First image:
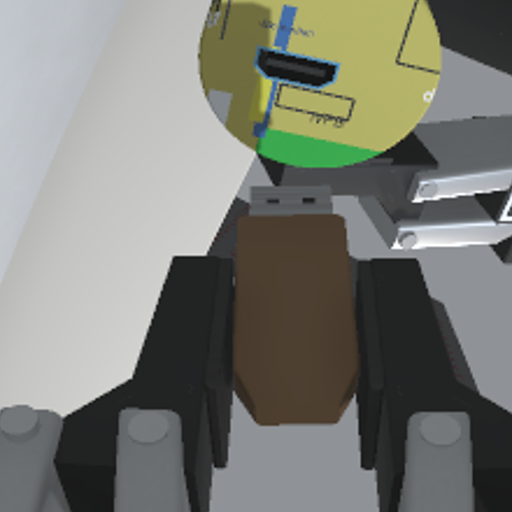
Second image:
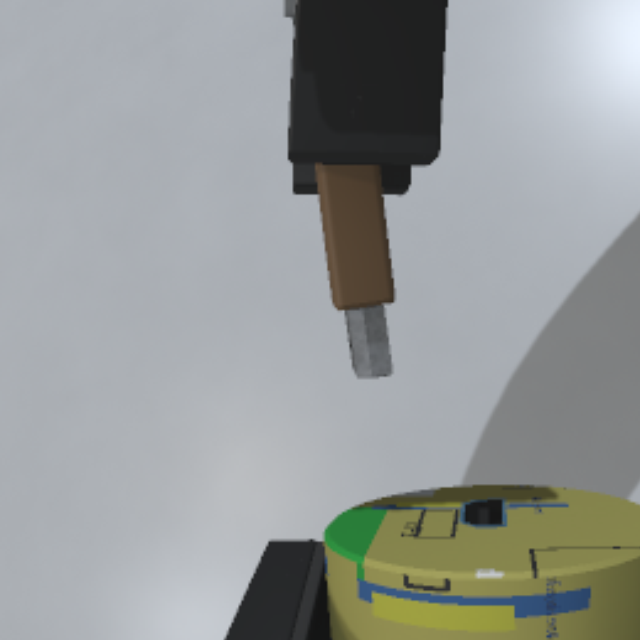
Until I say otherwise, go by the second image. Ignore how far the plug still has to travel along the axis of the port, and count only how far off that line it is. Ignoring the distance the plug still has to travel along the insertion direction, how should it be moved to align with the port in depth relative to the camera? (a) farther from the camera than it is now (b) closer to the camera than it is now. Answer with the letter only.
a
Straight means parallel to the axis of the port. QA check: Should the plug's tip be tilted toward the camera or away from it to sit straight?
The tip should be tilted 3° toward the camera.
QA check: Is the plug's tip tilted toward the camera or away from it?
The tip is tilted 3° away from the camera.
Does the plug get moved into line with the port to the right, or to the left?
right
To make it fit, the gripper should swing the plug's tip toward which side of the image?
Left
